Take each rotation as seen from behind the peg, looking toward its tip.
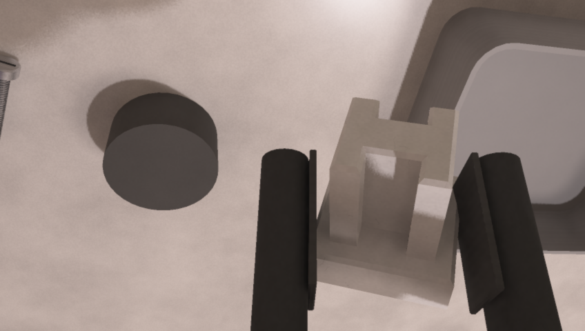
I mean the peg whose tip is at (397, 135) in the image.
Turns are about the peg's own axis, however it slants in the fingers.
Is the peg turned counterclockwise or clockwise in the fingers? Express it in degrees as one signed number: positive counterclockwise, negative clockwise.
+15

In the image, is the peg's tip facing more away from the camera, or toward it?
Toward
